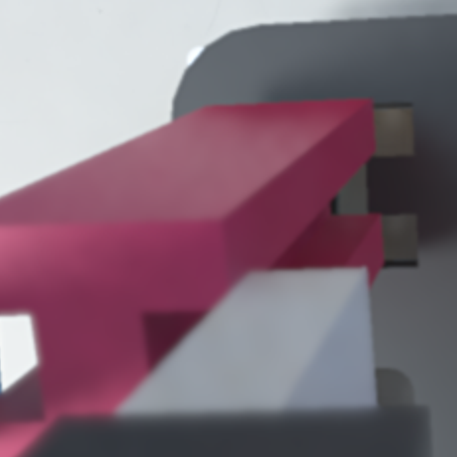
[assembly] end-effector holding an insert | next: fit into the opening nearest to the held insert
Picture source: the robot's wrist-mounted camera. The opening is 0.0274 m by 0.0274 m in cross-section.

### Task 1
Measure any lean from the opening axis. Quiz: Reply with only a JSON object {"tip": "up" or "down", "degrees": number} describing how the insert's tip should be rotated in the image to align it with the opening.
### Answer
{"tip": "down", "degrees": 9}

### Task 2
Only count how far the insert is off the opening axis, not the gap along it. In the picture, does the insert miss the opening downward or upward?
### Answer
It misses upward in the picture.

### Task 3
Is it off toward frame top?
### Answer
Yes

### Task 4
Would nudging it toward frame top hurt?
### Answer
Yes

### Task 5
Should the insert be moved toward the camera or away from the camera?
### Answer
toward the camera

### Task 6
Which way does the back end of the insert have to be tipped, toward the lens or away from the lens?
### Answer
Away from the lens

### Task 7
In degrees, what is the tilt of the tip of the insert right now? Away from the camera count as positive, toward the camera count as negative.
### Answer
+5°

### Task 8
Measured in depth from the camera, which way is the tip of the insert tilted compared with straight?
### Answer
Away from the camera
